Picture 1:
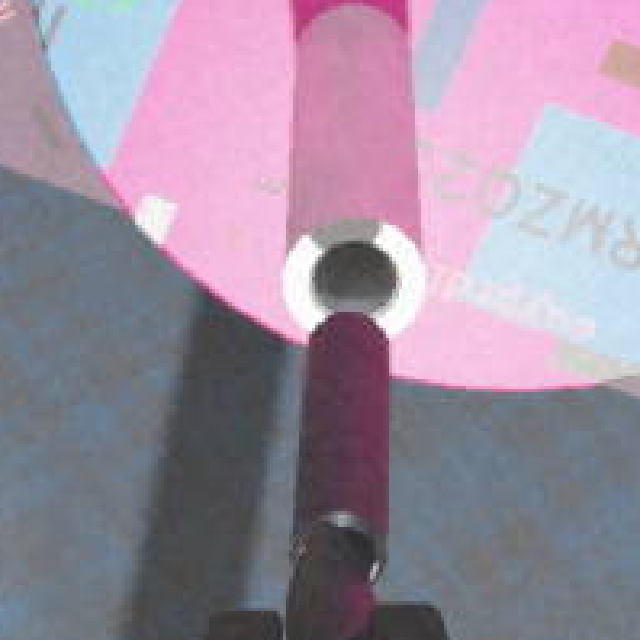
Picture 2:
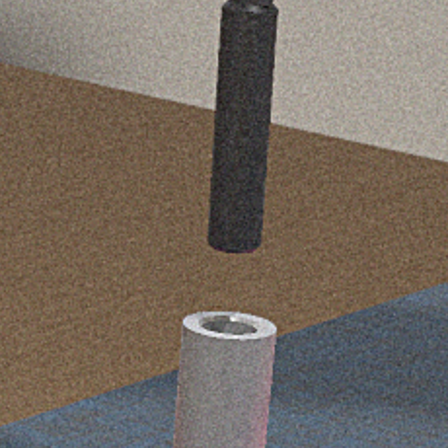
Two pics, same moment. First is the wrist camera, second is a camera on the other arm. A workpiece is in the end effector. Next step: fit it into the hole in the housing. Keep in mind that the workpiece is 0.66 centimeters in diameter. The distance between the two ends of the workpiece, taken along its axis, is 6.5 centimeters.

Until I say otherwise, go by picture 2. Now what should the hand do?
It's lined up and straight, so push it straight in.
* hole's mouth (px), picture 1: [354, 282]
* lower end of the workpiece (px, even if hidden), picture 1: [348, 345]
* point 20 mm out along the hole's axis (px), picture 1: [355, 408]
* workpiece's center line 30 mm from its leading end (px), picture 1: [338, 567]
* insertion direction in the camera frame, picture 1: [-0.05, -0.27, 0.96]
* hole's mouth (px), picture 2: [229, 325]
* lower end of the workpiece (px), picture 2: [233, 247]
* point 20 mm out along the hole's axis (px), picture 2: [243, 165]
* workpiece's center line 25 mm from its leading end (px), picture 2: [247, 39]
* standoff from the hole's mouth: 9.9 mm
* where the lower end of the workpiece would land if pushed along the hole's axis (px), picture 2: [226, 325]
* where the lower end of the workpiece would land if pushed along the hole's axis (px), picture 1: [348, 285]
